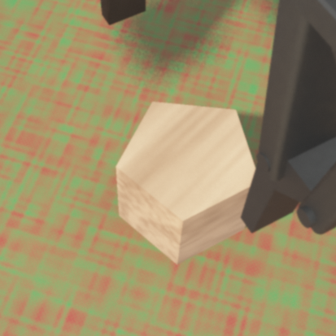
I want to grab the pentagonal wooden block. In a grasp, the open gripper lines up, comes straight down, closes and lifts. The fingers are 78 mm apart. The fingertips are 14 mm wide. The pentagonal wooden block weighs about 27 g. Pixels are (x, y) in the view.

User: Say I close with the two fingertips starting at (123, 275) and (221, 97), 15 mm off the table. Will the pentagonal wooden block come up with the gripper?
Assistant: Yes.
